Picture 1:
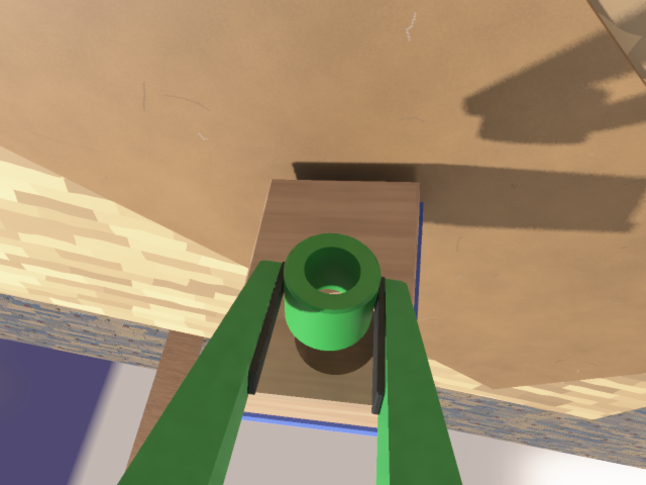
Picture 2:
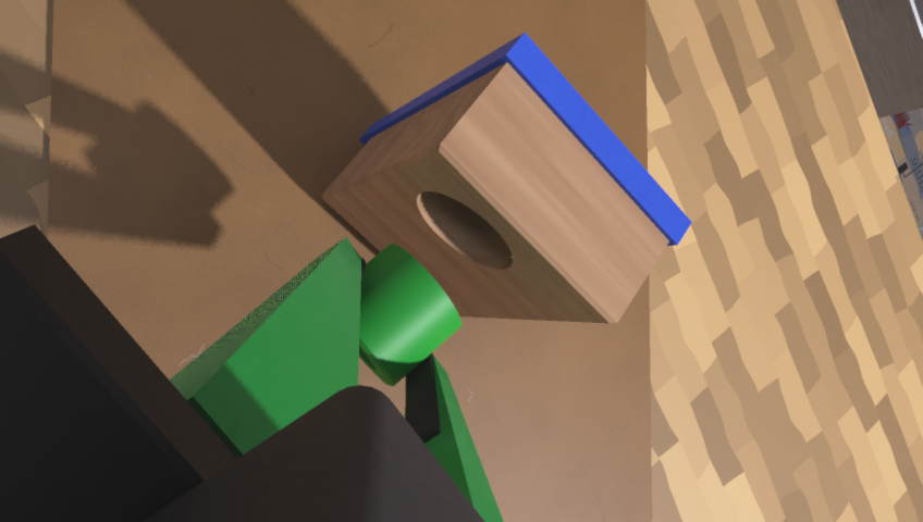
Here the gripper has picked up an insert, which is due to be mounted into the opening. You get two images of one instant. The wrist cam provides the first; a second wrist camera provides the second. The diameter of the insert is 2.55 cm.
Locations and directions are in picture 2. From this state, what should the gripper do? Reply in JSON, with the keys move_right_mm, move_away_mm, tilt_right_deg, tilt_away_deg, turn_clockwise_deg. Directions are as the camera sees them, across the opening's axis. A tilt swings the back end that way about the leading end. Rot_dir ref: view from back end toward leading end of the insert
{"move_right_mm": -0.5, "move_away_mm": -0.1, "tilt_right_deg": 12, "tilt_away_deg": -4, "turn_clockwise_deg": 0}
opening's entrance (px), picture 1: (337, 331)
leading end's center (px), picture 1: (328, 310)
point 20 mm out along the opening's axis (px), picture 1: (328, 305)
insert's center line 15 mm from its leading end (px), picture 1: (331, 282)
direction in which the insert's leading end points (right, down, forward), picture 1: [-0.04, 0.61, 0.79]
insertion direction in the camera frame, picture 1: [0.15, 0.52, 0.84]
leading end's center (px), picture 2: (424, 286)
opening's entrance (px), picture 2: (463, 231)
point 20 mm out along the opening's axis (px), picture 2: (415, 295)
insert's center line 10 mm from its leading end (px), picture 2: (392, 313)
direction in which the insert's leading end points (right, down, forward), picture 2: [0.73, -0.63, 0.26]
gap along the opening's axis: 17 mm
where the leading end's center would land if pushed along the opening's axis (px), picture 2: (465, 232)
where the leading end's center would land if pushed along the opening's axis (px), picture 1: (335, 331)
